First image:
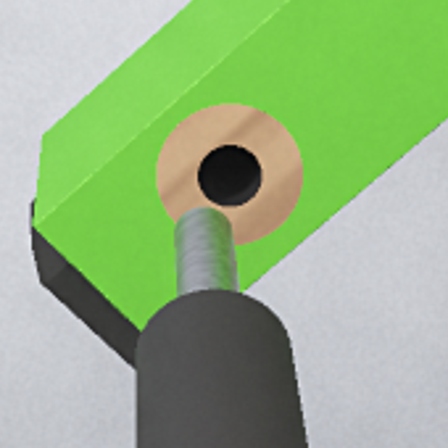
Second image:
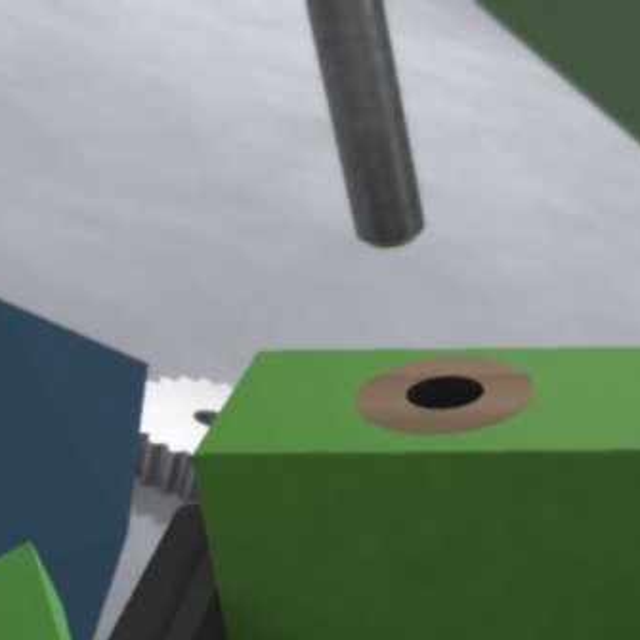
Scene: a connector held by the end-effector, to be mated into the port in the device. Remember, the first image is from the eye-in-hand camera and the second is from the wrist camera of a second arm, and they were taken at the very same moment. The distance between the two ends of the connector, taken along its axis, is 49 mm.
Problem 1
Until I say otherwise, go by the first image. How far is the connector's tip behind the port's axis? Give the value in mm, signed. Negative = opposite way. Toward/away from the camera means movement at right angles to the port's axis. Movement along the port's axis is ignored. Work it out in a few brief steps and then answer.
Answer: The first image: tip at (203, 229), port at (230, 176)
The second image: tip at (392, 239), port at (445, 392)
Let g be the gap along the axis, d the offset away from the first image's camera, and s the offset to the right in the first image
s ≈ -2.6 mm
In the first image it looks 3.2 mm out along the axis: 0.31 g + 0.95 d + 0.03 s = 3.2
In the second image it looks 9.1 mm out along the axis: 0.9 g - 0.32 d - 0.28 s = 9.1
Solving: g = 9.4 mm, d = 0.4 mm
Final answer: 0.4

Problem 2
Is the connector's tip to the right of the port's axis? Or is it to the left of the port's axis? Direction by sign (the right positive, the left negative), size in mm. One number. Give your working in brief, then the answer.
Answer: Tip at (203, 229), port at (230, 176)
Gap along the axis ≈ 9.4 mm
Pushed straight in, it lands at (196, 187)
Its miss has a component of 35.5 px to the left
Scale that way ≈ 13.72 px/mm
Offset = 35.5 / 13.72 = 2.6 mm
Final answer: -2.6

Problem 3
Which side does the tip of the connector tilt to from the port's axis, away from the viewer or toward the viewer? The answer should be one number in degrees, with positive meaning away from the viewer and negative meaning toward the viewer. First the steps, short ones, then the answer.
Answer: If it were straight, the connector would be seen about 20° from end-on
It's seen about 25° from end-on
Its rear end leans 25 - 20 = 5° away from the viewer, so its tip points toward the viewer
Final answer: -5

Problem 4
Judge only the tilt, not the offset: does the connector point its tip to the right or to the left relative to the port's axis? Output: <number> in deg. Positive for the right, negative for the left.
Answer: 2
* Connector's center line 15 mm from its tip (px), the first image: (212, 335)
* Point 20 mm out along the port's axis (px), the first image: (252, 273)
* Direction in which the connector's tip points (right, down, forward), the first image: [-0.12, -0.53, 0.84]
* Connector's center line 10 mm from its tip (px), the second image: (357, 63)
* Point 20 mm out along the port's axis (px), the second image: (414, 50)
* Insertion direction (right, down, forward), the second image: [0.01, 0.88, 0.48]
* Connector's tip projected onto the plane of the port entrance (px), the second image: (408, 385)
